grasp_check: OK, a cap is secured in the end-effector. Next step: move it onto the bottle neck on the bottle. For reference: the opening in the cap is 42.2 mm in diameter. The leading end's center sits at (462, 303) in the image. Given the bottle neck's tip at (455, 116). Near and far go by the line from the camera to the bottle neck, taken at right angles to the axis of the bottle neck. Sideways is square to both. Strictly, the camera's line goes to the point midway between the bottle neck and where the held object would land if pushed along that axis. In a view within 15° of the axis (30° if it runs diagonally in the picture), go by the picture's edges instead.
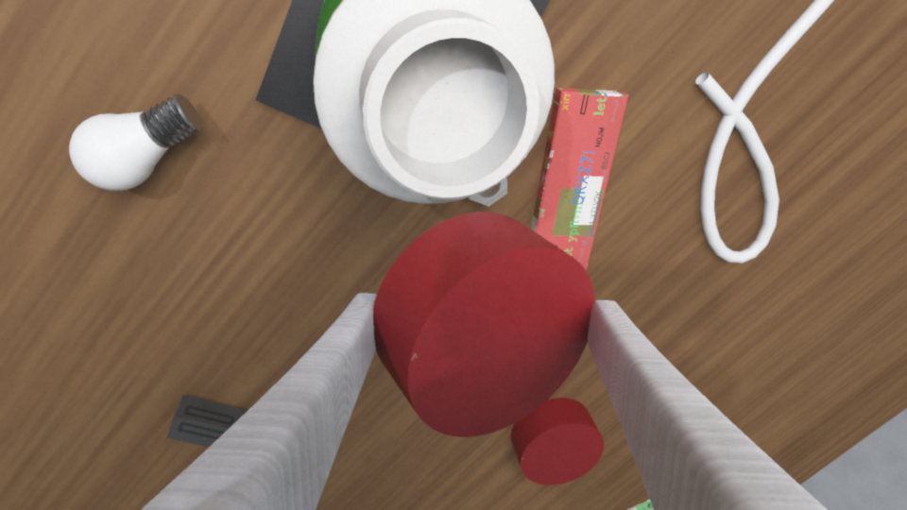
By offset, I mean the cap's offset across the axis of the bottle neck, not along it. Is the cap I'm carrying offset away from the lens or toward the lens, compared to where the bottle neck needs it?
It's offset away from the lens.
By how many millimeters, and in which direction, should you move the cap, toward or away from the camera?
37 mm toward the camera
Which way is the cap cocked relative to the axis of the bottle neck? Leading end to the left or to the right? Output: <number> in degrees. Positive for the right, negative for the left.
-17
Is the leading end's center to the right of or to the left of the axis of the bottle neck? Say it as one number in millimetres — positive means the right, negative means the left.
-17
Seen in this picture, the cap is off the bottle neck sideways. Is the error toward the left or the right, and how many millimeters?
Toward the left, 17 mm
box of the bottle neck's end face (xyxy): [367, 23, 538, 197]
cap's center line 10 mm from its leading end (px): (485, 325)
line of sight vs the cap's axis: 44 degrees
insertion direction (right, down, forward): [-0.18, -0.49, 0.85]
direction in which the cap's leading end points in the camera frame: [-0.47, -0.43, 0.77]
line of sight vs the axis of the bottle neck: 20 degrees
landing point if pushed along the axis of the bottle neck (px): (451, 273)
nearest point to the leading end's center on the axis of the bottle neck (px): (468, 135)
